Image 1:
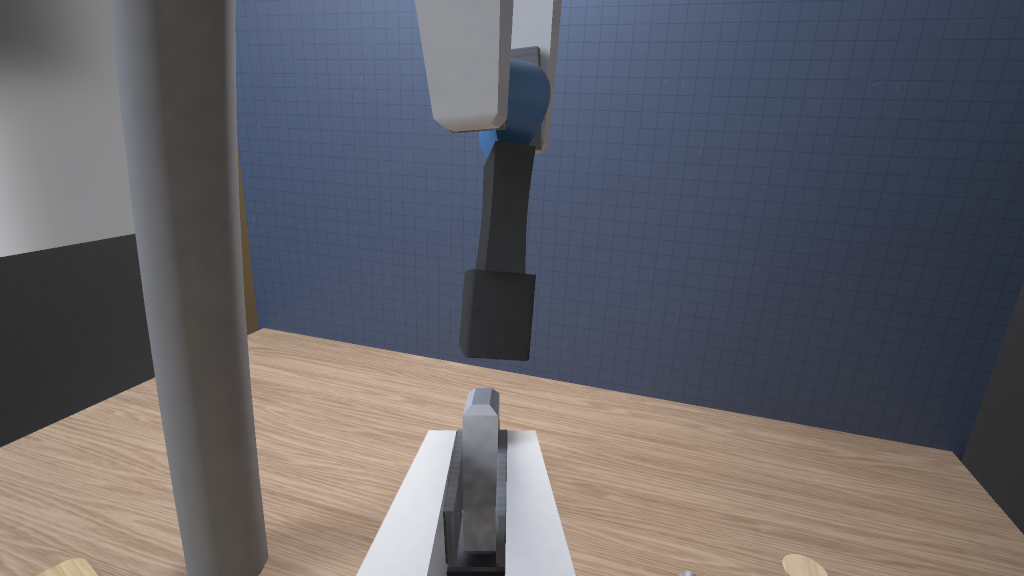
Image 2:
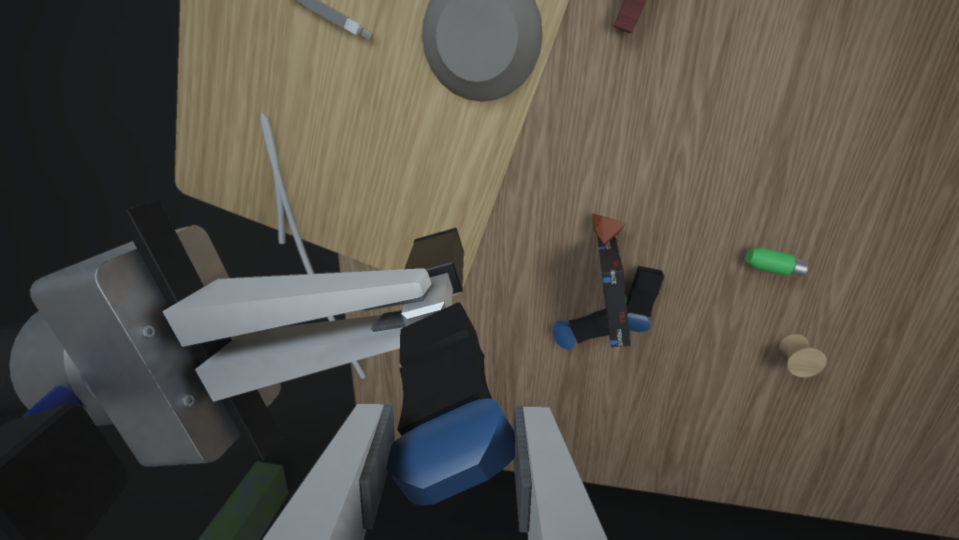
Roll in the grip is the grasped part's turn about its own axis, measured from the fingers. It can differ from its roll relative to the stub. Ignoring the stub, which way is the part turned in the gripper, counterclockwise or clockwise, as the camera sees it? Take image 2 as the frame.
It's turned counterclockwise in the gripper.

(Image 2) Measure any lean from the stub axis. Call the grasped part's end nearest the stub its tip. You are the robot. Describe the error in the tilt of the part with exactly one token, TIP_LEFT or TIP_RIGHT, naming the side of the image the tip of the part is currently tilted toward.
TIP_LEFT

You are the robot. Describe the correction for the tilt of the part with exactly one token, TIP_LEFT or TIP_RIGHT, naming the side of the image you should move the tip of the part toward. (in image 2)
TIP_RIGHT

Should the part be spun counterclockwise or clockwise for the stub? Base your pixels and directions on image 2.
Clockwise

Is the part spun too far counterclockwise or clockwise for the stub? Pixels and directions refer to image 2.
Counterclockwise

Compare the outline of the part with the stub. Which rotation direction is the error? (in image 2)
Counterclockwise

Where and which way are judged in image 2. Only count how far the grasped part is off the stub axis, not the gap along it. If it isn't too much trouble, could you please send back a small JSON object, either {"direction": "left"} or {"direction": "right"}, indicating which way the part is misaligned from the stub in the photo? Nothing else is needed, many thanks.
{"direction": "right"}

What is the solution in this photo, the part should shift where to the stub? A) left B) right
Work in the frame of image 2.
A

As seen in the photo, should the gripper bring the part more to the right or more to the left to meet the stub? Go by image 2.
It should bring it more to the left.

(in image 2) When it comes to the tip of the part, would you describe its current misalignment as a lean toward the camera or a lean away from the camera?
Toward

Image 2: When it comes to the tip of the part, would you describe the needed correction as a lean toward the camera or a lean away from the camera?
Away
